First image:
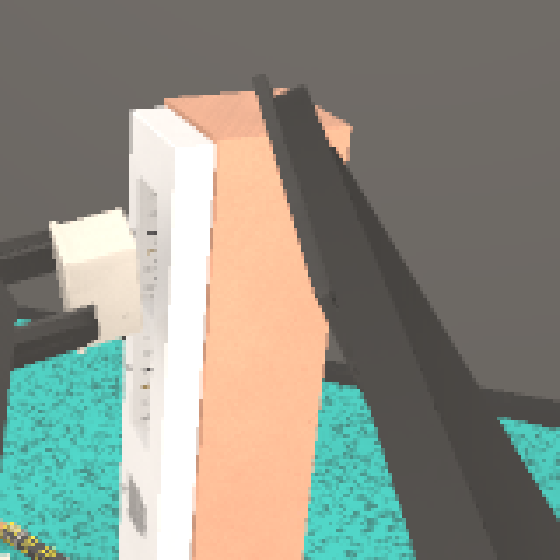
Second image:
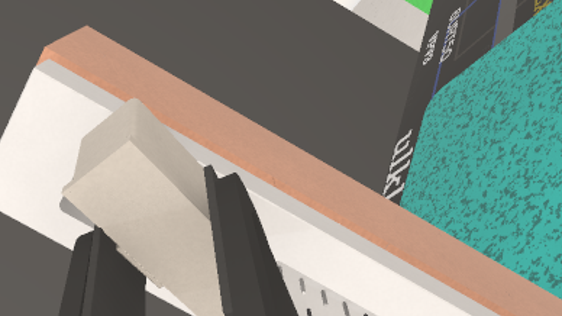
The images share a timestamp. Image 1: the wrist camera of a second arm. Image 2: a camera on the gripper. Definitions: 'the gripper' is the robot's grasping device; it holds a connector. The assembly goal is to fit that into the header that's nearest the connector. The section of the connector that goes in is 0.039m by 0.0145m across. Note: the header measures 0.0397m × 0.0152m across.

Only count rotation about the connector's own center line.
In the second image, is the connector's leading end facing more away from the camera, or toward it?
Away
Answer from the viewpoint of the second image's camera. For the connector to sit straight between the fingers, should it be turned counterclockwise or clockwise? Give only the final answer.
Clockwise
